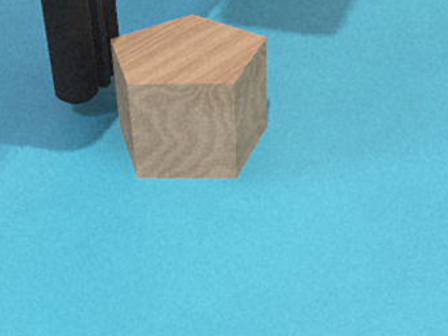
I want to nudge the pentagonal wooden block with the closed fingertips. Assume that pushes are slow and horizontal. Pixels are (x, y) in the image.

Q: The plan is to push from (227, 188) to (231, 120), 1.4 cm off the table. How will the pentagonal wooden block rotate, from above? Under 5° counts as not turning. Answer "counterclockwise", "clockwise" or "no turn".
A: counterclockwise
